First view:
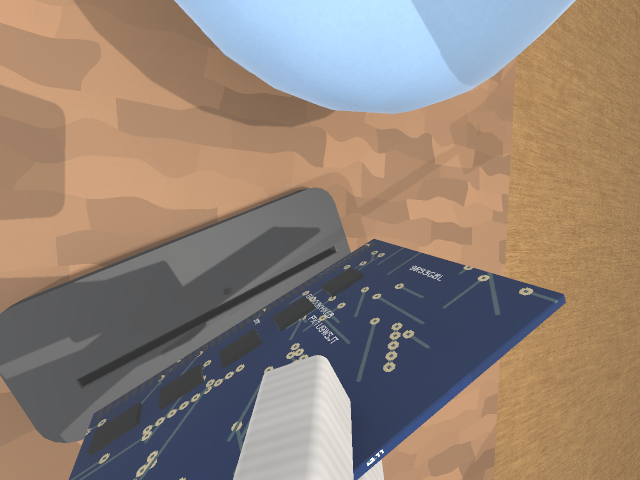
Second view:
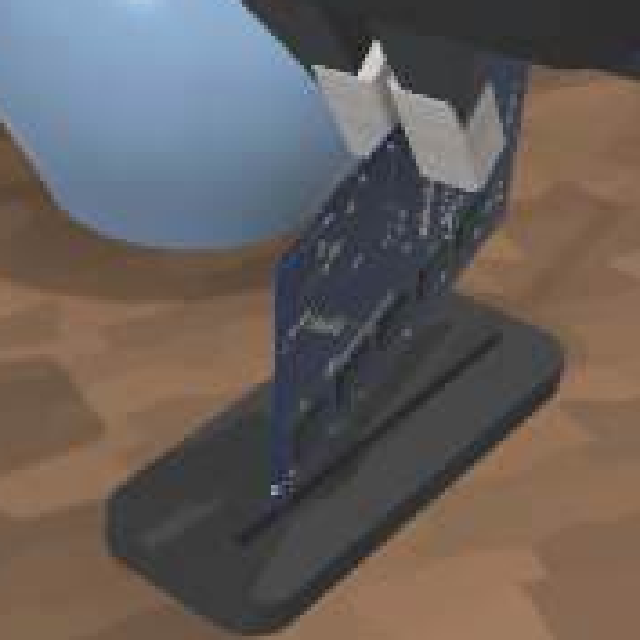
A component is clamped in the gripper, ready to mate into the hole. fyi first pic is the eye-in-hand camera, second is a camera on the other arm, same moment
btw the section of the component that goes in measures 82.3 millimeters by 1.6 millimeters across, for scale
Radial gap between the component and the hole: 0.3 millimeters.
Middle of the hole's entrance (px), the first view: x=231, y=303
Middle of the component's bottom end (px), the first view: x=252, y=317
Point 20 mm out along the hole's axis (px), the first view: x=254, y=319
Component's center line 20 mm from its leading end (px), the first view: x=270, y=352
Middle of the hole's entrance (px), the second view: x=381, y=428
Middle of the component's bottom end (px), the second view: x=396, y=352
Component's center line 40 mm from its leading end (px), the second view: x=415, y=174
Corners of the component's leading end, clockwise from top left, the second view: x=492, y=220, x=500, y=223, x=286, y=505, x=277, y=501
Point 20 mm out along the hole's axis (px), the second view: x=397, y=339
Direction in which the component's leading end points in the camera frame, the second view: [0.12, 0.65, 0.75]
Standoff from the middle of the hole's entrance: 17.1 mm
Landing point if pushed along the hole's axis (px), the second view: x=383, y=428
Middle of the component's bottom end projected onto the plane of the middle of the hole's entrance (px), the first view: x=232, y=304

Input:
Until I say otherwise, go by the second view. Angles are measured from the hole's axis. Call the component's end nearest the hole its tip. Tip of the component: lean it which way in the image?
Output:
Left

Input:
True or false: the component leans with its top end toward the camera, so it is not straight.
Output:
True

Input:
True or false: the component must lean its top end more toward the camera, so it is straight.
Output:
False

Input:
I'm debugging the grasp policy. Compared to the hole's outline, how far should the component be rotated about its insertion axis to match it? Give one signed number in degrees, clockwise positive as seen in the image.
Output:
8°

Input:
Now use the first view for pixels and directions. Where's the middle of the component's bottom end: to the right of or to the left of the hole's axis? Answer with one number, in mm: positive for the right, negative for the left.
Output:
+0.3

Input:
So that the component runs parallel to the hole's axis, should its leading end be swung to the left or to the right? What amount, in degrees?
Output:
Left, 9 deg

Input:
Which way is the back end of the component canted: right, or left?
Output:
It's canted left.
